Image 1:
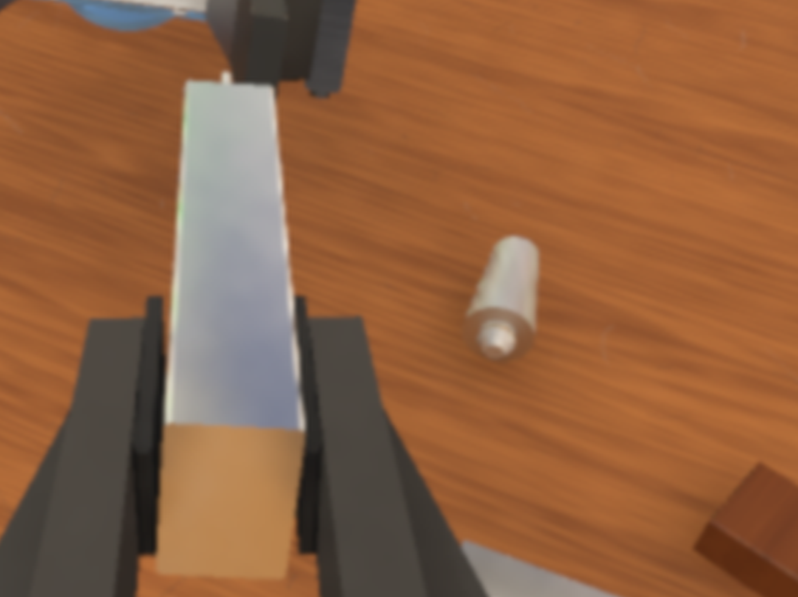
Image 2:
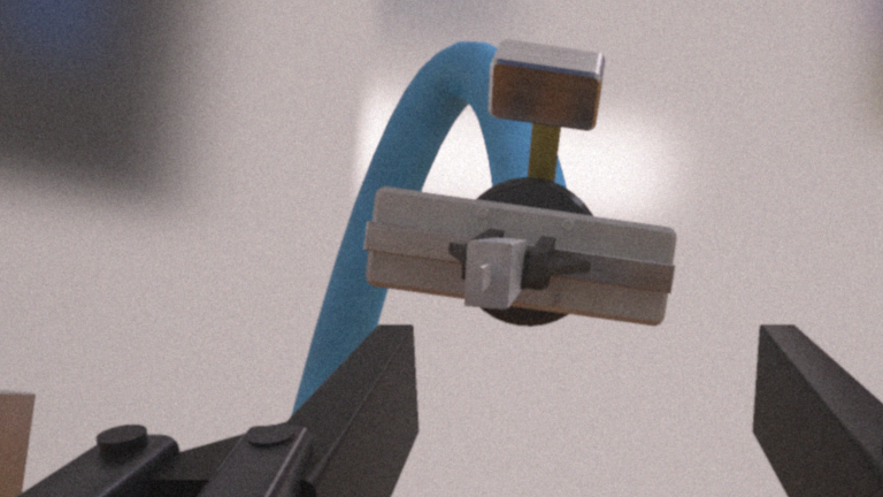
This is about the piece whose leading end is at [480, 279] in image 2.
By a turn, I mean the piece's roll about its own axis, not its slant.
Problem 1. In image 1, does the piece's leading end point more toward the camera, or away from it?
Away
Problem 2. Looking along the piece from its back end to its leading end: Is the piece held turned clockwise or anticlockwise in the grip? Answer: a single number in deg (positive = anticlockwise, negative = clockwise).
-4.3
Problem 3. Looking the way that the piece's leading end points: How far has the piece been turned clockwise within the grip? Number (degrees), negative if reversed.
4.3
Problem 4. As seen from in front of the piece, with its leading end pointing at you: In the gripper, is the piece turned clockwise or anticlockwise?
Anticlockwise
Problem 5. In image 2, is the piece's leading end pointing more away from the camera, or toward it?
Toward
